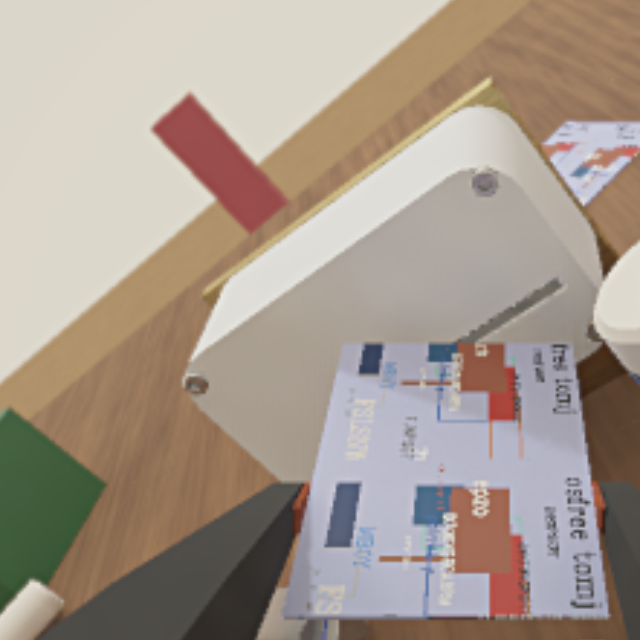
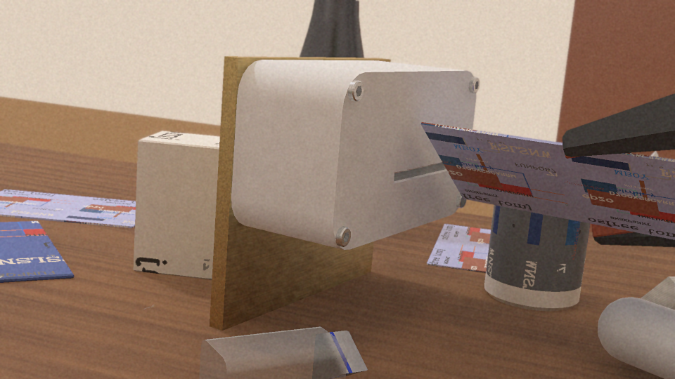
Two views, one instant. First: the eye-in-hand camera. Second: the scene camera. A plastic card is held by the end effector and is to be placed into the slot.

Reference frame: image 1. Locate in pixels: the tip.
x=457, y=343
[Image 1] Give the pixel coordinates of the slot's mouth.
x=464, y=344
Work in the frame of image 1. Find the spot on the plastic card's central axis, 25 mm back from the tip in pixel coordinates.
x=455, y=404
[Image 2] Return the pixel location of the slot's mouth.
x=431, y=169
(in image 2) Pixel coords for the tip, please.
x=443, y=162
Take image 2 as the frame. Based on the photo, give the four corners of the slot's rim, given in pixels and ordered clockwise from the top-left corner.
x=395, y=173, x=463, y=159, x=462, y=165, x=394, y=181
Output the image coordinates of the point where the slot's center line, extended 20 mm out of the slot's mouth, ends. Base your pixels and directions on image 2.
x=481, y=178
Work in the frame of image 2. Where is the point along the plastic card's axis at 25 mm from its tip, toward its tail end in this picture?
x=507, y=174
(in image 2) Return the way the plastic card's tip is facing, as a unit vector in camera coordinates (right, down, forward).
[-0.84, -0.18, 0.51]
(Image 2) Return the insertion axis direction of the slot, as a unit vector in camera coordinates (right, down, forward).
[-0.84, -0.18, 0.51]
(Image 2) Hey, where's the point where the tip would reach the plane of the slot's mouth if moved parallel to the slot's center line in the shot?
x=432, y=161
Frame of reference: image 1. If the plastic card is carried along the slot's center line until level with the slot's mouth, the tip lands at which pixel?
x=458, y=334
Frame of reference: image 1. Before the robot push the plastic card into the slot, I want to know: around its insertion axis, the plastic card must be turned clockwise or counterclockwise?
Counterclockwise
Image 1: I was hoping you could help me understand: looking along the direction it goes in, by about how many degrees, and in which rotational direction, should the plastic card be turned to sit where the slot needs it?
36° counterclockwise
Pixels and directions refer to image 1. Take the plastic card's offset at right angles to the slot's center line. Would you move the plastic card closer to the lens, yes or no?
No
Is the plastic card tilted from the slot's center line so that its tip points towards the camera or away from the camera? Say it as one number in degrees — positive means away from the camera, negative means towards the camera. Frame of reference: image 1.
0
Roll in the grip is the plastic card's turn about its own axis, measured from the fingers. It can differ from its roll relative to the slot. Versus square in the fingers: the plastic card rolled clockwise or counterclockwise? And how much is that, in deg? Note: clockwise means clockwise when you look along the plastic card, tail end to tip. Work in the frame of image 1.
0°
